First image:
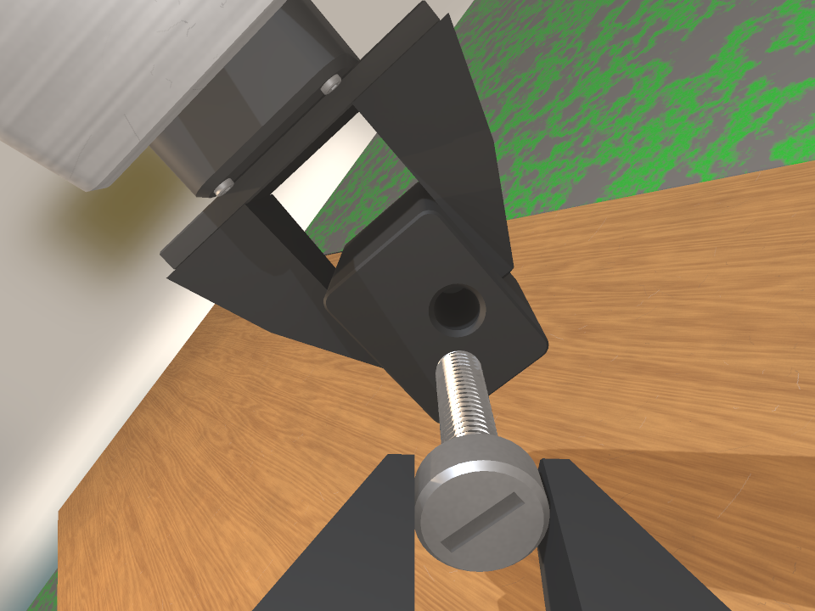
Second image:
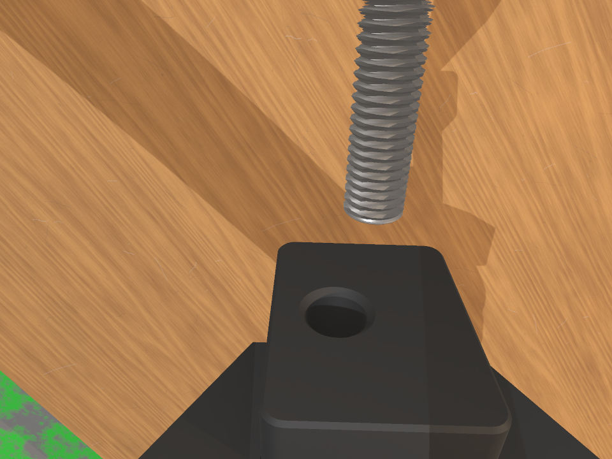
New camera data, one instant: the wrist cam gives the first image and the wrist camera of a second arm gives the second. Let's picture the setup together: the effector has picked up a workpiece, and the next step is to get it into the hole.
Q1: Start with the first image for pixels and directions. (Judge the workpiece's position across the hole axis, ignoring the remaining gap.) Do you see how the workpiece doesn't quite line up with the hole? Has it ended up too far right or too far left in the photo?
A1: It's ended up too far left.

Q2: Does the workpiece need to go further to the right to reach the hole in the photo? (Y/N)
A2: Y

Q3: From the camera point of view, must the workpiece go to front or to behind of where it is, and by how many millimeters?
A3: To front, 6.6 mm
